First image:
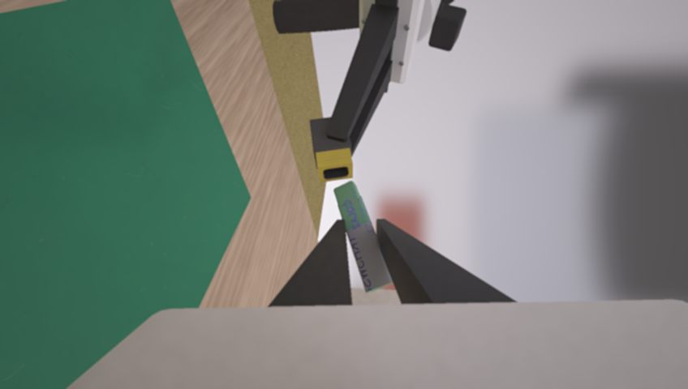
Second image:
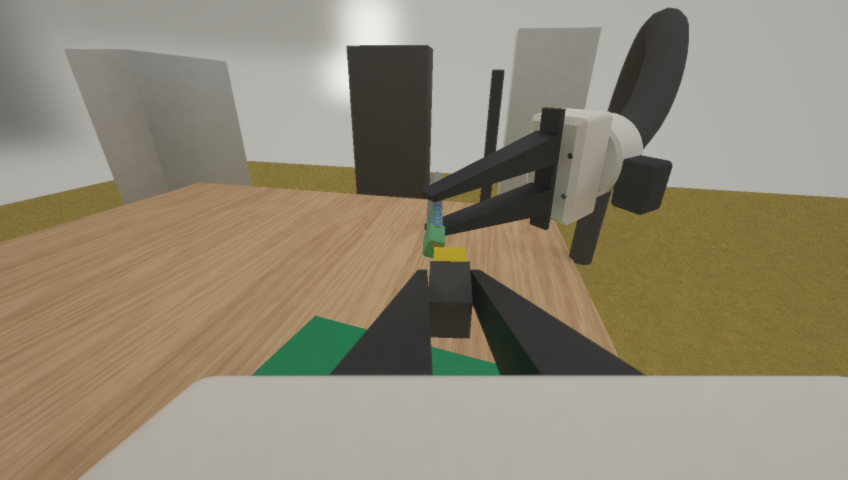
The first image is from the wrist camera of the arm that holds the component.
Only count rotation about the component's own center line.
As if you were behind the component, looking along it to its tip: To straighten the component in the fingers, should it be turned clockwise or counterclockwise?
Clockwise

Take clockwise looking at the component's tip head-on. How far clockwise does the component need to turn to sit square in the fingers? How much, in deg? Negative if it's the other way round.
-21

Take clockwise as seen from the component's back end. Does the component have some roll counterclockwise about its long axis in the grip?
Yes

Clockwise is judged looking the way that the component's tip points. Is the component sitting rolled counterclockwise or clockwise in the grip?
Counterclockwise
